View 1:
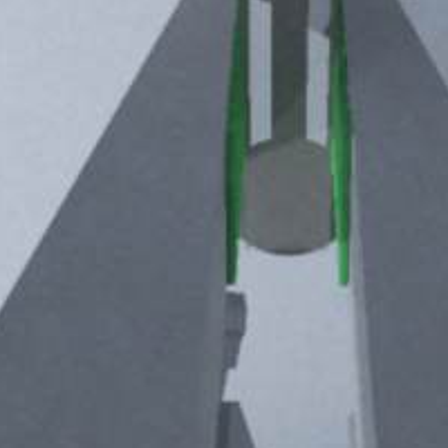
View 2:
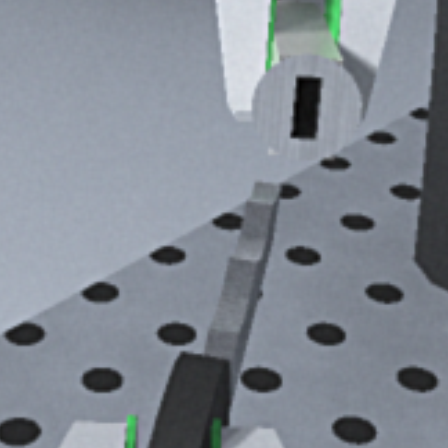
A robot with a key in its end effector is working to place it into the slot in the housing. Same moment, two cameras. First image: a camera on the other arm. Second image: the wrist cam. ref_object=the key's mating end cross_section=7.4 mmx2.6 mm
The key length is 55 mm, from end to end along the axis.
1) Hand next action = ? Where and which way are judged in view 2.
Swing the key's tail end 14.4° to the right and 12.4° toward the viewer, pivoting on its leading end. Shift the key 6.3 mm to the right and 1.1 mm toward the viewer. Then slide it straight in.
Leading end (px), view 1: x=234, y=318
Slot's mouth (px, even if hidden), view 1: x=288, y=192
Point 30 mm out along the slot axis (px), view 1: x=286, y=385
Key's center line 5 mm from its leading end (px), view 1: x=227, y=334
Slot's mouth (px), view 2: x=306, y=107
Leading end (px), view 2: x=267, y=191
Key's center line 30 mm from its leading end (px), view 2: x=214, y=389
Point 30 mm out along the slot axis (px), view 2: x=330, y=191
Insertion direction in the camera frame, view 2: [0.01, -0.18, 0.98]
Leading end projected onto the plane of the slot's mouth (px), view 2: x=257, y=126
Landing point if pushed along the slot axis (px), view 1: x=231, y=167
